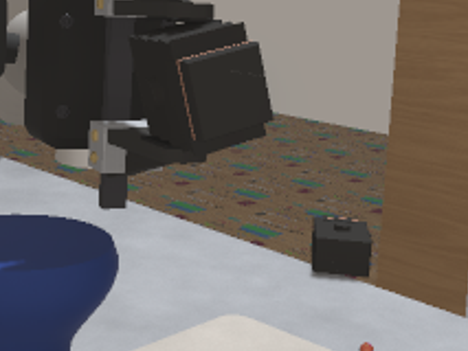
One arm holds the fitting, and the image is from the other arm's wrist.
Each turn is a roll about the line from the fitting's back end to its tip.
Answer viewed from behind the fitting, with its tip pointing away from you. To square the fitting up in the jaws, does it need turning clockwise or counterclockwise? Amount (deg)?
15° counterclockwise
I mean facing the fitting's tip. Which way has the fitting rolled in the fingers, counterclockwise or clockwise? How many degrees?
15° counterclockwise
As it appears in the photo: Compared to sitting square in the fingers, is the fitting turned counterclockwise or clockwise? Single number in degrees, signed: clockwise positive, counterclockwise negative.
-15
